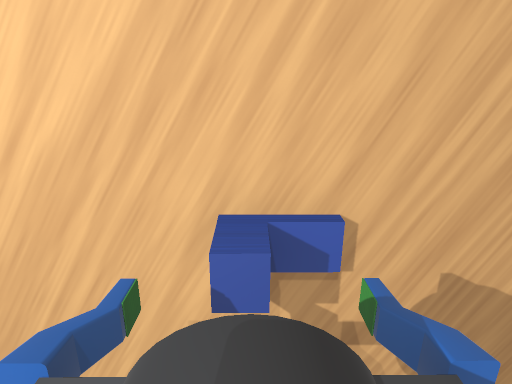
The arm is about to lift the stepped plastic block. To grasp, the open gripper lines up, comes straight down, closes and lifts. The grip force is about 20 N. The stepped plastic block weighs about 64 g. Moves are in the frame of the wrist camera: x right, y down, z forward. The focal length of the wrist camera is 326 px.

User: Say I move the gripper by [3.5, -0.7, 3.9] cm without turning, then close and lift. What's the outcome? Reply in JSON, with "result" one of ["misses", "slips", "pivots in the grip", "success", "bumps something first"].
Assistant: {"result": "bumps something first"}
